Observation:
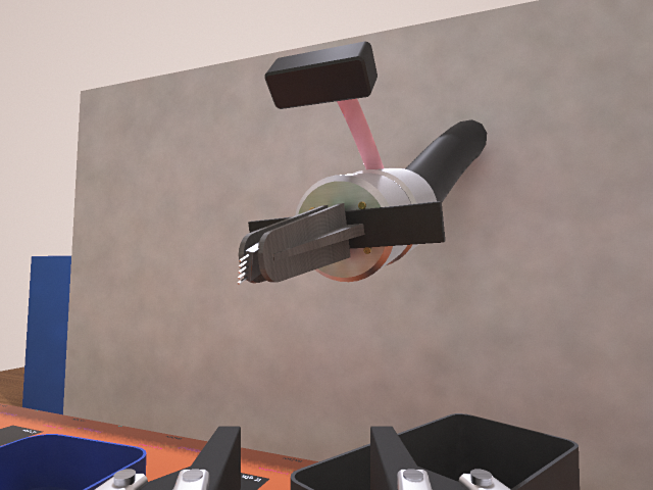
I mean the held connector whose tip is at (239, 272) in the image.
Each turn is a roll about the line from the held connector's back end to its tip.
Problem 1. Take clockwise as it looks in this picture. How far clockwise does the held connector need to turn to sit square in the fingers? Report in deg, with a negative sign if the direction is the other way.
-19
